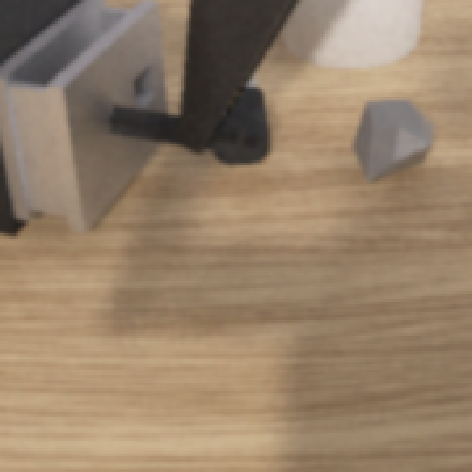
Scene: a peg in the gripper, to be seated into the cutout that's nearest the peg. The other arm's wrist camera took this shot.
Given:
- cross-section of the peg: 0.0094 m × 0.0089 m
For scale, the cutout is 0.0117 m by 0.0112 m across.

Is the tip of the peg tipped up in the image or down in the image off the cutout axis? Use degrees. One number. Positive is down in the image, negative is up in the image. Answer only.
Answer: 0.0
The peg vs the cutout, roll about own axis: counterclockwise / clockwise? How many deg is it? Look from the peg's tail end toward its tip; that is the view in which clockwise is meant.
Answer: Can't tell exactly from this view: somewhere between 29.0° clockwise and 14.0° counterclockwise. I'd look again from closer, or from another side.
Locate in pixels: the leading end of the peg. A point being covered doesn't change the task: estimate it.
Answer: x=114, y=119
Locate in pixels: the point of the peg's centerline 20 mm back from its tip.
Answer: x=170, y=129
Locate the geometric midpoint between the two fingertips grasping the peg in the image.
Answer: x=197, y=138
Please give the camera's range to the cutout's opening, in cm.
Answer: 32.2 cm
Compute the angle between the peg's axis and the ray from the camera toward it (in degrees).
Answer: 63.7
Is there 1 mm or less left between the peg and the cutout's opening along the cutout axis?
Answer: Yes
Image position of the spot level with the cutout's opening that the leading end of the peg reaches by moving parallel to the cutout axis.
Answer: x=114, y=119
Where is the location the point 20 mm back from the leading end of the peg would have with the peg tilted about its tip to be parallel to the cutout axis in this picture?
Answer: x=170, y=129
